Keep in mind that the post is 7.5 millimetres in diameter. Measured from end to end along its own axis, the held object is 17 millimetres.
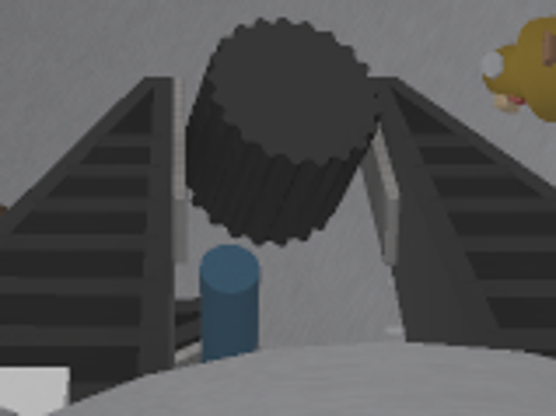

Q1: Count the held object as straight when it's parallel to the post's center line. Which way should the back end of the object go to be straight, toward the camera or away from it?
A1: Away from the camera, by 9°.
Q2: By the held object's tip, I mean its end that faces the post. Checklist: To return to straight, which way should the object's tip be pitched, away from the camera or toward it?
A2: The tip should be pitched 9° toward the camera.
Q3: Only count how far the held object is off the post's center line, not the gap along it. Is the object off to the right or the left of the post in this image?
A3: The right
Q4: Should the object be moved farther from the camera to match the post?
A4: No
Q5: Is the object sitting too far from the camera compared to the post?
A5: Yes
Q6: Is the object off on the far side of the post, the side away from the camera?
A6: Yes
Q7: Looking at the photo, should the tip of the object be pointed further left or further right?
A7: It should be pointed further right.
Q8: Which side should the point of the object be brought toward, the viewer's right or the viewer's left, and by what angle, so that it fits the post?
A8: The viewer's right, 13°
